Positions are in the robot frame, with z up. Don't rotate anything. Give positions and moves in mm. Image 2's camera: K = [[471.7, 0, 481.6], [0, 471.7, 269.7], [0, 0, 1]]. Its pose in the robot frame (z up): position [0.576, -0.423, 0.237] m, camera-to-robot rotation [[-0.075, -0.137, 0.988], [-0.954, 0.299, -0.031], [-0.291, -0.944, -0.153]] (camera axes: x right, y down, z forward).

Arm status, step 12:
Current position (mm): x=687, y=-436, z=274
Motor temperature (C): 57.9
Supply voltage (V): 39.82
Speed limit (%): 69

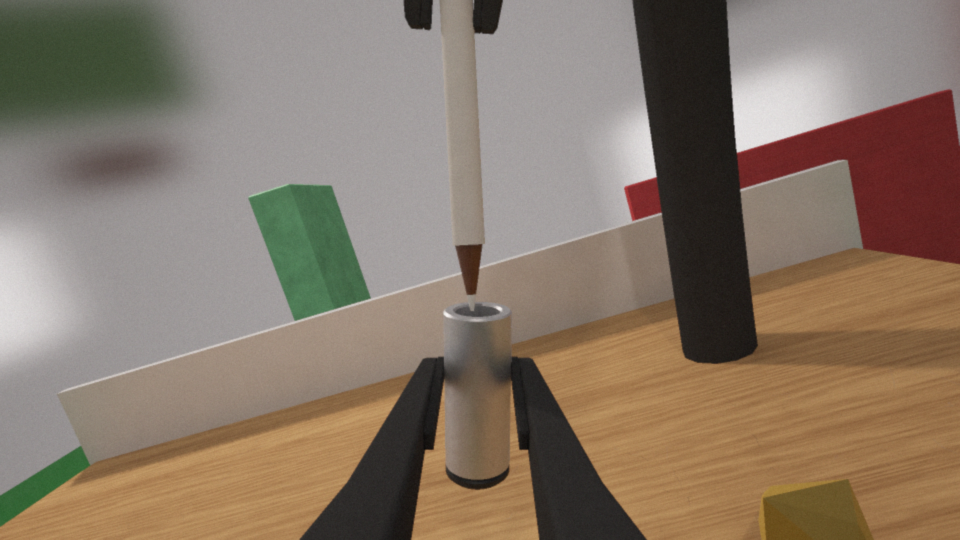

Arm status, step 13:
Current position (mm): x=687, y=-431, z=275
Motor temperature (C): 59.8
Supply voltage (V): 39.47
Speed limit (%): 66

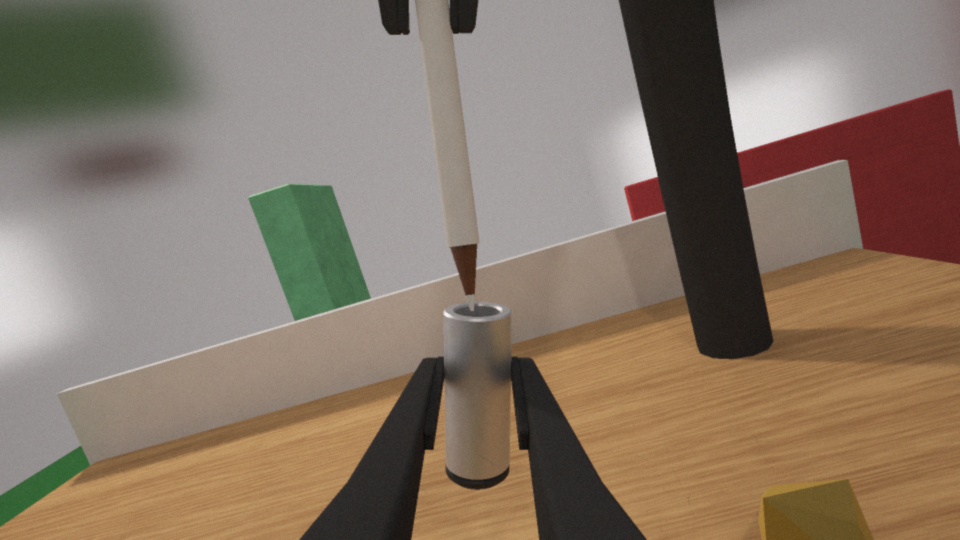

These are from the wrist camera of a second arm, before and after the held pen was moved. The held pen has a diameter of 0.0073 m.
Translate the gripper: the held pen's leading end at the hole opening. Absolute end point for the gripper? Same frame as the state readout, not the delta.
x=689, y=-432, z=274
